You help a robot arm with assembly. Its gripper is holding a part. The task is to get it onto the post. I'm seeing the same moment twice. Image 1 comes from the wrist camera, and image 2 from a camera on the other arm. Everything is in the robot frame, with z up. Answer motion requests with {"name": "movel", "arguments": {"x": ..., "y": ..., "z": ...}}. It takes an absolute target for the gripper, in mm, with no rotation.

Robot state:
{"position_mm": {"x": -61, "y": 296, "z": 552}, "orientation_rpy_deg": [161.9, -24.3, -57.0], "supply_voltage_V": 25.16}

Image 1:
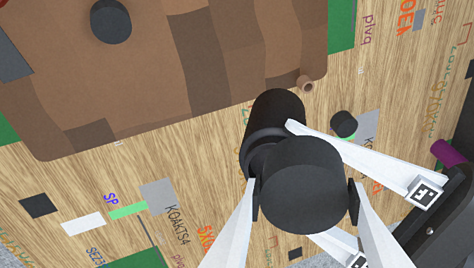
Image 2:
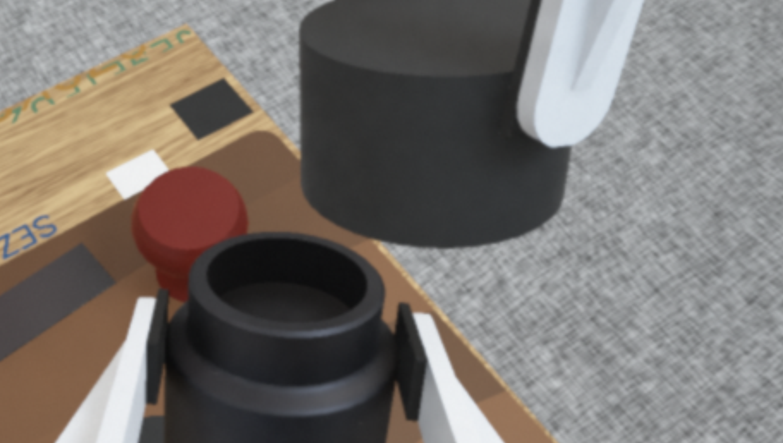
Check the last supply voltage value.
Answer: 25.16 V
